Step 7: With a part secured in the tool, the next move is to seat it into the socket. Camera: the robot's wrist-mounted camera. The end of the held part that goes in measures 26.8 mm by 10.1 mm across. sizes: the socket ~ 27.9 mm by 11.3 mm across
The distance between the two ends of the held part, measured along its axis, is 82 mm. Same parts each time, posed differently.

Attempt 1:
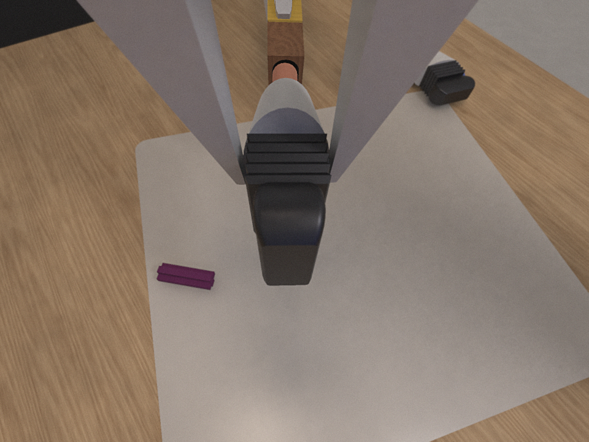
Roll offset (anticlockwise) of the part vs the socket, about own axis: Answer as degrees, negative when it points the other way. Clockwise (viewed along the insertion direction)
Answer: +0.7

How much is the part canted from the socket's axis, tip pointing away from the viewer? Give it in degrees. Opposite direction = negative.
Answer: +6.3

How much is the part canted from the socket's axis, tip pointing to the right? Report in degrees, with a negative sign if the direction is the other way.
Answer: +0.1

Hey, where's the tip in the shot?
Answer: (284, 89)

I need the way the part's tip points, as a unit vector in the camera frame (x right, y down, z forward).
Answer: [-0.03, -0.88, 0.47]

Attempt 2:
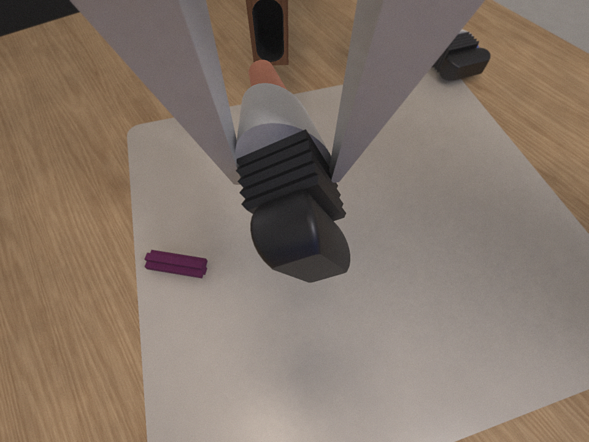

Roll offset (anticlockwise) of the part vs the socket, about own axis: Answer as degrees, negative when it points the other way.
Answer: +22.3

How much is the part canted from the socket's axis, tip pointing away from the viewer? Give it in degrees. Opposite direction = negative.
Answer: +0.8

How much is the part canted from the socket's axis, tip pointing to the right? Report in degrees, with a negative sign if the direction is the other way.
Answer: -10.0

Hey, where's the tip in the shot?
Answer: (269, 83)

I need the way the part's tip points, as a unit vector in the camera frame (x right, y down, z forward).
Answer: [-0.20, -0.90, 0.37]

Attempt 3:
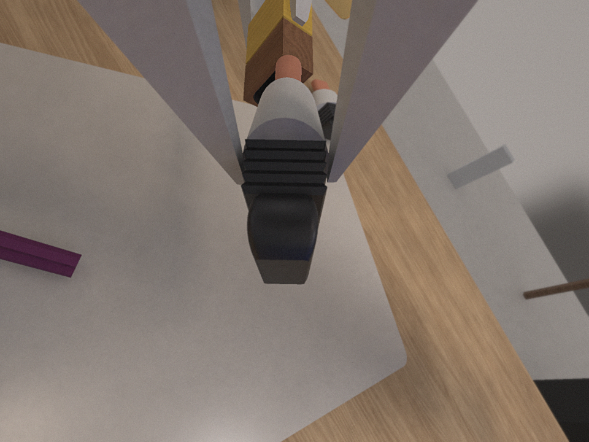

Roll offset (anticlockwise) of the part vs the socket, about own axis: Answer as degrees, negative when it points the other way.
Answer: +36.5

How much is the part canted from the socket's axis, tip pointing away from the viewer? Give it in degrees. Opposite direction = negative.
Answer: +1.8

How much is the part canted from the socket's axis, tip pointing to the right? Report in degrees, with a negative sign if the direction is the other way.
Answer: +0.9

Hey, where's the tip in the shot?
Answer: (288, 80)

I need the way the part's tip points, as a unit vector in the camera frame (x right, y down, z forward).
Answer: [0.02, -0.93, 0.37]

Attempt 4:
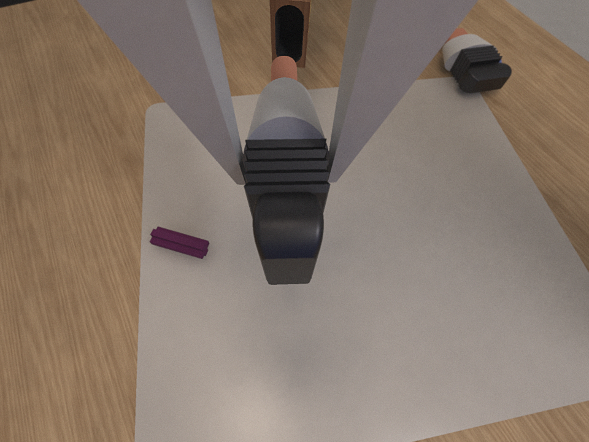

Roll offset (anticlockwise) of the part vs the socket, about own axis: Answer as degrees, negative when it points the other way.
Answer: +1.0

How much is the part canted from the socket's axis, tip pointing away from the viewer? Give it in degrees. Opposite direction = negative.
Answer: +2.7

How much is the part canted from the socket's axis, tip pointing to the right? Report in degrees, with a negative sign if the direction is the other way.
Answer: -6.3

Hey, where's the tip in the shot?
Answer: (284, 81)

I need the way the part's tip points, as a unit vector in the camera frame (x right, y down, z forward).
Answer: [-0.03, -0.92, 0.38]

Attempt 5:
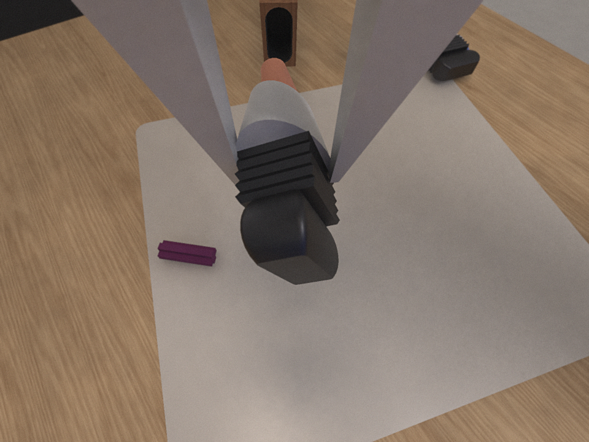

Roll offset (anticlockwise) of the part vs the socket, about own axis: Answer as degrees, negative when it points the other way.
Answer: +20.0

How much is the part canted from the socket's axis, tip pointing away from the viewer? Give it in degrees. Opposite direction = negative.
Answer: +0.5

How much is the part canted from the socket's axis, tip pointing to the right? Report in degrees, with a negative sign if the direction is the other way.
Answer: -2.6

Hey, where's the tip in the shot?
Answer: (280, 82)

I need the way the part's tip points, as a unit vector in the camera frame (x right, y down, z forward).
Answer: [-0.09, -0.92, 0.39]

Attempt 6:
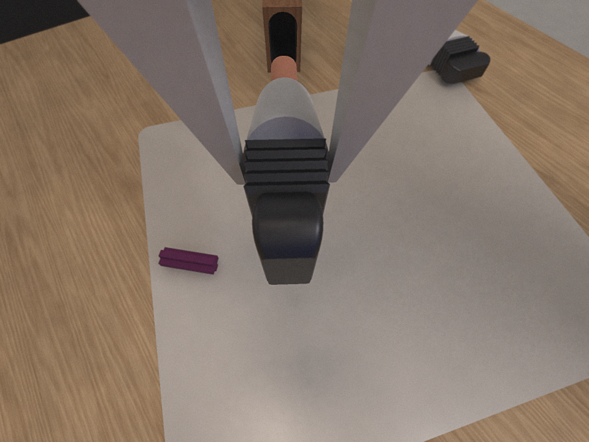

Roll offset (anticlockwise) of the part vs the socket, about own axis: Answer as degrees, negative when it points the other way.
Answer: 0.0

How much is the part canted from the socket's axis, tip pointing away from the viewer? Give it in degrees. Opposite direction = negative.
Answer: 0.0

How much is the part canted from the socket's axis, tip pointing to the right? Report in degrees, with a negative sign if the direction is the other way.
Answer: 0.0

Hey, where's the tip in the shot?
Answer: (284, 81)

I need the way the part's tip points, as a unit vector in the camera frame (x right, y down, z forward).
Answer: [-0.03, -0.92, 0.38]

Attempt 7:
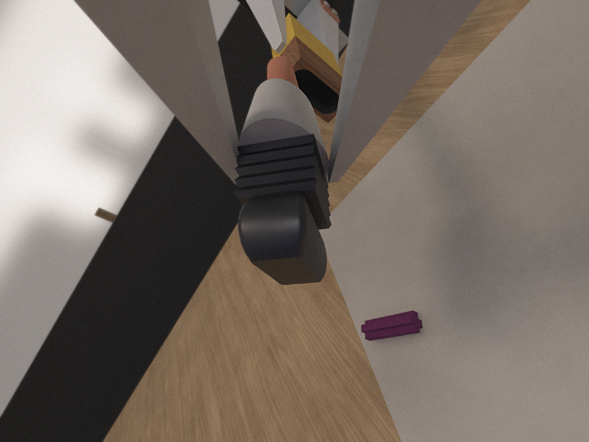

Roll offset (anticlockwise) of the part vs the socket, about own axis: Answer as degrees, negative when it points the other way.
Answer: -35.6

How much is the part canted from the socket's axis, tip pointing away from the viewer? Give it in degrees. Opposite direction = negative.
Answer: -14.9

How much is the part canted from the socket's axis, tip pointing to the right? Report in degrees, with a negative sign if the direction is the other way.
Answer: +7.9

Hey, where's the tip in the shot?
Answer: (285, 81)

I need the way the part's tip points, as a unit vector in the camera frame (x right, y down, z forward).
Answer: [-0.03, -0.92, 0.38]

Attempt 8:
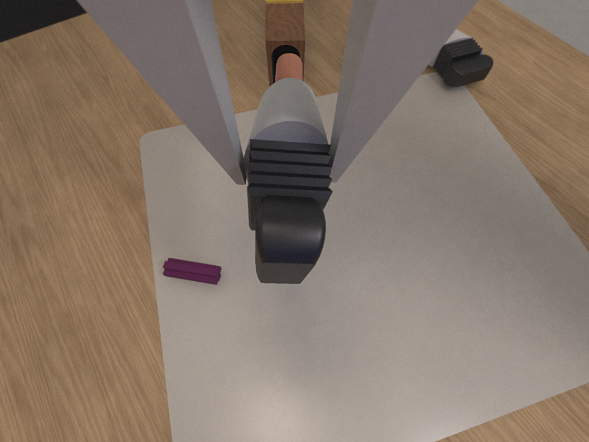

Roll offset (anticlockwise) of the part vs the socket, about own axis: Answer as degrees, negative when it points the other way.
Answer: -5.8

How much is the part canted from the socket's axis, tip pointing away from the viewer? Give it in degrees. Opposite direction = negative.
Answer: +0.2

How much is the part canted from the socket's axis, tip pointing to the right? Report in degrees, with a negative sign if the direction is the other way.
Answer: +2.1

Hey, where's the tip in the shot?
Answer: (287, 78)

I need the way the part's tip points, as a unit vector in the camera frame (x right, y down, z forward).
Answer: [0.01, -0.94, 0.34]
